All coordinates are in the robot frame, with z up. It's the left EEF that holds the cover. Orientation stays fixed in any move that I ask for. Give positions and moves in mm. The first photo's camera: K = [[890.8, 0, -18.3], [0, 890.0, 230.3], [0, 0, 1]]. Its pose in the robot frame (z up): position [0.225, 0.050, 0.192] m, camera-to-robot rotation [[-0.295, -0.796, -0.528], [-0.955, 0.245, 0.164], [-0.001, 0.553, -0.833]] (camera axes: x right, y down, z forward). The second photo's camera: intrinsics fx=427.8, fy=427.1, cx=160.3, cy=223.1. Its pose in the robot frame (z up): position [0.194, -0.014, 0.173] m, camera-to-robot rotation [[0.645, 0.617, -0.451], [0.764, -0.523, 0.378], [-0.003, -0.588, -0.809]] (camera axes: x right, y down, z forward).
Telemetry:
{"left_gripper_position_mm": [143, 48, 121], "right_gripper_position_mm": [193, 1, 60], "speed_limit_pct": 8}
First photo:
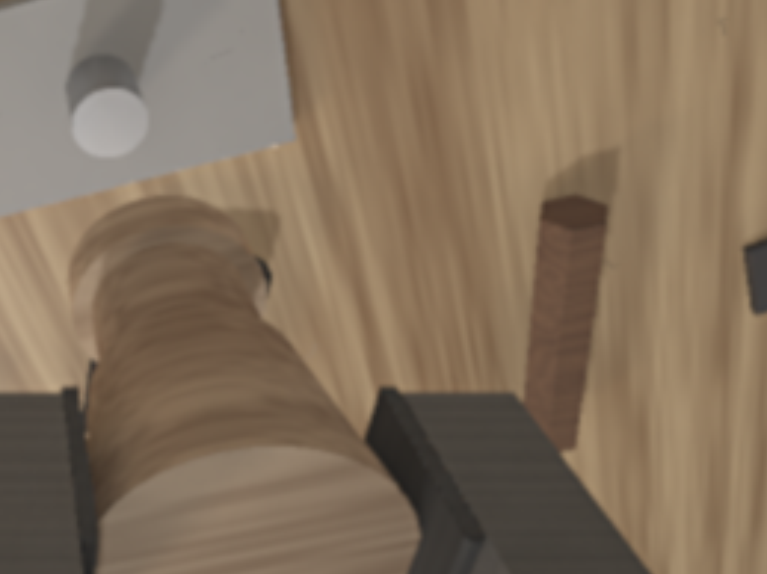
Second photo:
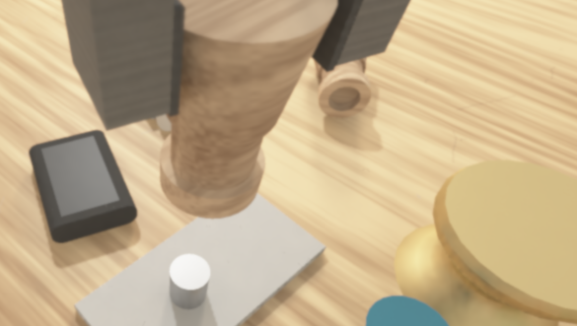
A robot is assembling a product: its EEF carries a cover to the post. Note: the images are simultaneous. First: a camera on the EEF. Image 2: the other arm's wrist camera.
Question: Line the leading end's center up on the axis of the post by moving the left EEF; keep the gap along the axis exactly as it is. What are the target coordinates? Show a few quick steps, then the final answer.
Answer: Now at [143, 48, 121]
Move by [-5, 1, 0]
x: 143 - 5 = 138
y: 48 + 1 = 49
z: 121 + 0 = 121
So: [138, 49, 121]
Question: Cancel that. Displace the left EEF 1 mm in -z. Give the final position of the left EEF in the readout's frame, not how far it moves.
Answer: [143, 48, 120]
